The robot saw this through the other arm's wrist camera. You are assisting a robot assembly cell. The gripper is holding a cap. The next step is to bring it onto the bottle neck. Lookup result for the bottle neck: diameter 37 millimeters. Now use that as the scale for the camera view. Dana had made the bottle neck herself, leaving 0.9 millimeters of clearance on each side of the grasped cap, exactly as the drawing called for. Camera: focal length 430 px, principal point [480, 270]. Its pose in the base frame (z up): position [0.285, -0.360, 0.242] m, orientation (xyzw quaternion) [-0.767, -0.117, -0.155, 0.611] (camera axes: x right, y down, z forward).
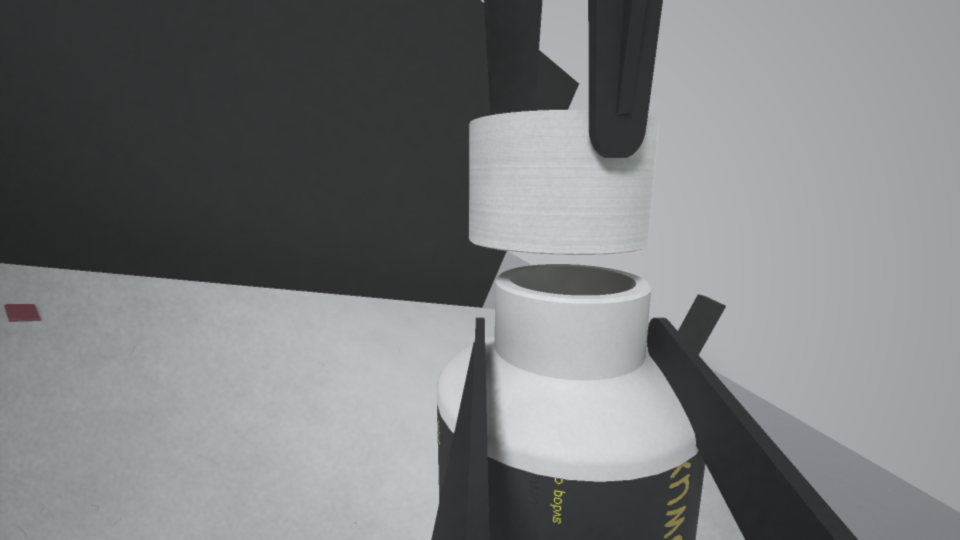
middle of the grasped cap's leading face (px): [555, 240]
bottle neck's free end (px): [570, 278]
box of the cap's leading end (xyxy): [469, 230, 648, 255]
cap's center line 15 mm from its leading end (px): [558, 179]
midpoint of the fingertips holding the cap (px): [553, 160]
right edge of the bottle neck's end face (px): [646, 282]
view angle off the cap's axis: 82°
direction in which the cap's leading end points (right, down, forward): [-0.01, 0.98, 0.20]
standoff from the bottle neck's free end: 8.7 mm
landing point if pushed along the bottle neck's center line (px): [554, 274]
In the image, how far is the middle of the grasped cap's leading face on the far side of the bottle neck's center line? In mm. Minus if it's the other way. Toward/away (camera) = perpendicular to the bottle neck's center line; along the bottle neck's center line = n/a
4.2
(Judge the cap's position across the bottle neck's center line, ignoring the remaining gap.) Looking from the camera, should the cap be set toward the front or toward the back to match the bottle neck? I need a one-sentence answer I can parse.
It should be set toward the front.
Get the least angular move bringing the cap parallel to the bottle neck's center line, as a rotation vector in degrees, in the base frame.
[1, -1, 0]
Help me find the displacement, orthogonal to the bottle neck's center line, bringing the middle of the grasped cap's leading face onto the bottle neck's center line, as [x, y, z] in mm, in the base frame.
[2.9, -4.9, 1.2]
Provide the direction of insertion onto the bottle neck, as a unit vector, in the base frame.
[0.38, -0.01, -0.92]
